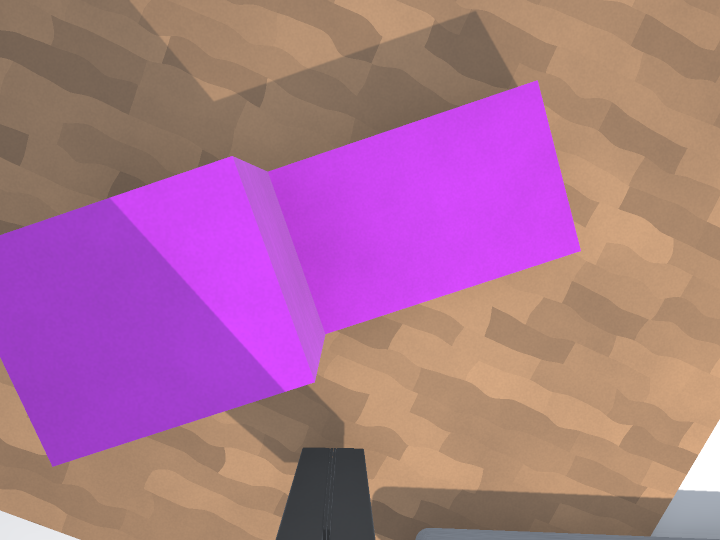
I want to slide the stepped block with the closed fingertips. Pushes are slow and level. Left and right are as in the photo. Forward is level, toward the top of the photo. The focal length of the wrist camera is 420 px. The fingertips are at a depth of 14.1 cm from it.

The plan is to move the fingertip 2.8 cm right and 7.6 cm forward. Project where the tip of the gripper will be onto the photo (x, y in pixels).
[420, 241]

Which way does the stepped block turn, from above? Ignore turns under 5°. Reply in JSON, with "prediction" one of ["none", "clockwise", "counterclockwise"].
{"prediction": "counterclockwise"}
